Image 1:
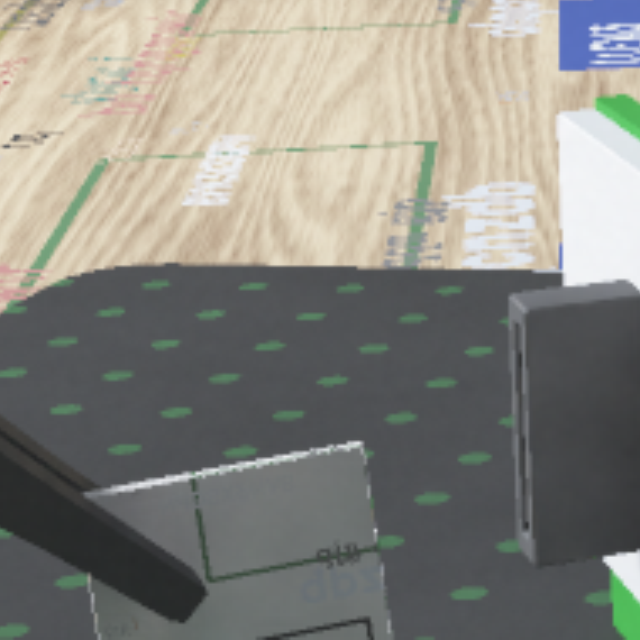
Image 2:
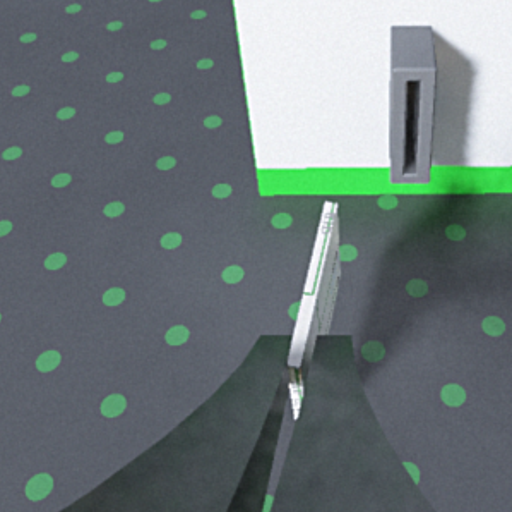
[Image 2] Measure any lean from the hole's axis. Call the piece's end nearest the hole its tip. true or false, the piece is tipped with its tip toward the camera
true
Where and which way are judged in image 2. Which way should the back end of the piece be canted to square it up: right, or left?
It should be canted right.
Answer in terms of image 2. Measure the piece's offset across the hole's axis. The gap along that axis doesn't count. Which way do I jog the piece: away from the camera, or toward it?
toward
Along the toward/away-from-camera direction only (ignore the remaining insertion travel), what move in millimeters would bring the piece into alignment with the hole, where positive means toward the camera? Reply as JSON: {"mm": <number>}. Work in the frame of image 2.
{"mm": 15}
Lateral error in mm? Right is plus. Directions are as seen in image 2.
-15 mm
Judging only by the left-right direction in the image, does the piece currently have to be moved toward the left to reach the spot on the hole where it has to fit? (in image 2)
No
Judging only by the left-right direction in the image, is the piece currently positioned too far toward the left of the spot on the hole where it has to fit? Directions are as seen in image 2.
Yes
